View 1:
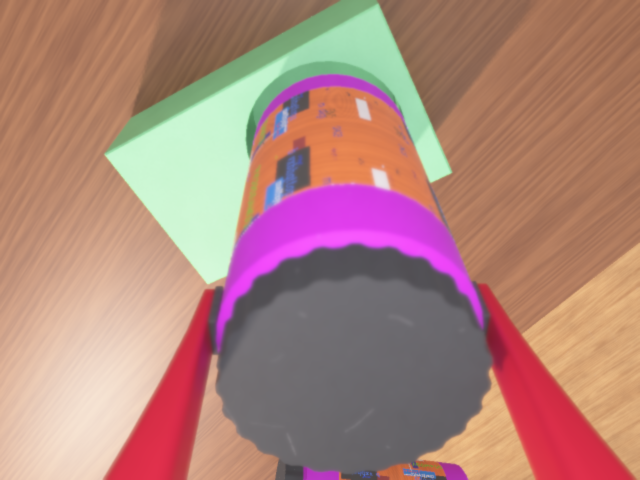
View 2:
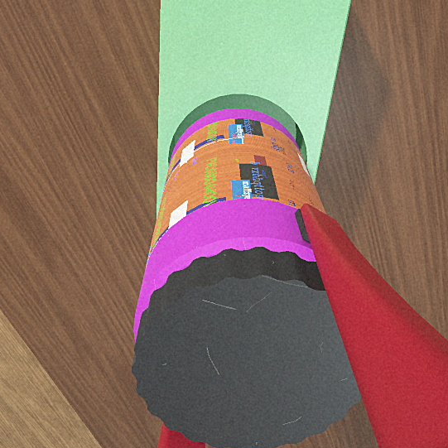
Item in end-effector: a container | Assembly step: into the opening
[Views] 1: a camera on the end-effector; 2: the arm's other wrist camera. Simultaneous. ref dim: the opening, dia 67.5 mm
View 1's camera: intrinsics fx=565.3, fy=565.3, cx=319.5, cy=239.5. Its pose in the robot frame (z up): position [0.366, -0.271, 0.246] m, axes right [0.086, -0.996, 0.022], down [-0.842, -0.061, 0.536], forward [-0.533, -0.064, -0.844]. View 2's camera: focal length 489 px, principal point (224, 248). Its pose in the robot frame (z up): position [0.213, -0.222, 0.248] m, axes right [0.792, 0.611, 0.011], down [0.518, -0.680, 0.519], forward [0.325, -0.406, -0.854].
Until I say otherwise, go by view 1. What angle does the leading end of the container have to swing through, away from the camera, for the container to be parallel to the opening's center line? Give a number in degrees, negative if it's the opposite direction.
0
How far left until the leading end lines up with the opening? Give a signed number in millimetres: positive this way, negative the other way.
+1.8
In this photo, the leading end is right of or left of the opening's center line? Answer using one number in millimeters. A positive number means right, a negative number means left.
+1.8
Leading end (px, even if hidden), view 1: (331, 149)
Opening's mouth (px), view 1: (326, 142)
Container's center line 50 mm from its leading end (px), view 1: (337, 209)
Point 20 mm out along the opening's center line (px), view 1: (327, 162)
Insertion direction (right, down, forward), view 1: [-0.02, -0.54, 0.84]
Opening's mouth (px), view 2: (237, 164)
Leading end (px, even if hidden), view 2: (236, 173)
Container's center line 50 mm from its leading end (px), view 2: (240, 223)
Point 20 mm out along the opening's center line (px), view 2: (239, 181)
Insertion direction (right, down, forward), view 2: [-0.01, -0.52, 0.85]
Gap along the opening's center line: 7.5 mm
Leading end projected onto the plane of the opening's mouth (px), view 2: (235, 167)
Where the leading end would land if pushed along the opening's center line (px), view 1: (330, 142)
